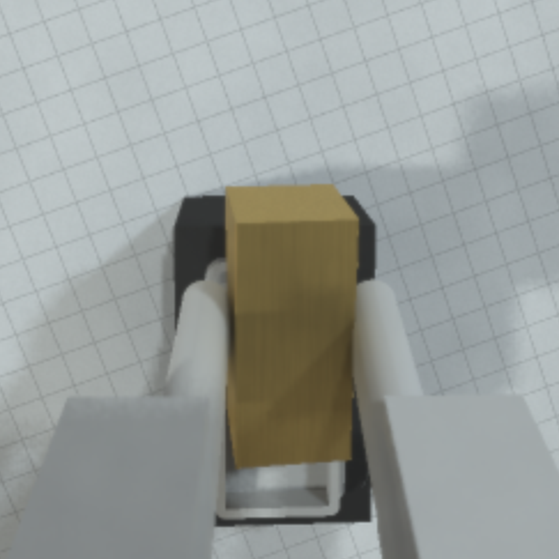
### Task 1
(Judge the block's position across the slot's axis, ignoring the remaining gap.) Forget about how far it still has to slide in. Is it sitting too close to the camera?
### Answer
Yes
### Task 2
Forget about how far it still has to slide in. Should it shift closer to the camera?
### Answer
No
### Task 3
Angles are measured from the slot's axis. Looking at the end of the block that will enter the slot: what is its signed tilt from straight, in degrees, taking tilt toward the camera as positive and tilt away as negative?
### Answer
7°
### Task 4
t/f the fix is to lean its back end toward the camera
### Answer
true
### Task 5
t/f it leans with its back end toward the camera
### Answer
false
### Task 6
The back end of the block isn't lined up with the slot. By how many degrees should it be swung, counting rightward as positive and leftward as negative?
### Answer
-4°
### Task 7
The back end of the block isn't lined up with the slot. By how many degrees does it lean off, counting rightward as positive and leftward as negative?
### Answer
+4°
